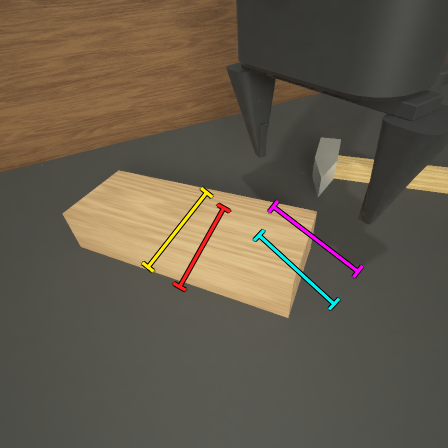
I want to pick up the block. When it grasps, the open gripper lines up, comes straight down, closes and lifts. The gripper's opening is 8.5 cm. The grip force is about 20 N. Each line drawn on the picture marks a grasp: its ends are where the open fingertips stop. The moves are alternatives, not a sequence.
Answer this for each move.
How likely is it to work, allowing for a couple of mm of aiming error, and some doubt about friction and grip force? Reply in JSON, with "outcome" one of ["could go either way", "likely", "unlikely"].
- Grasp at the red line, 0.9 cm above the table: {"outcome": "likely"}
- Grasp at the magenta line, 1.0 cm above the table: {"outcome": "unlikely"}
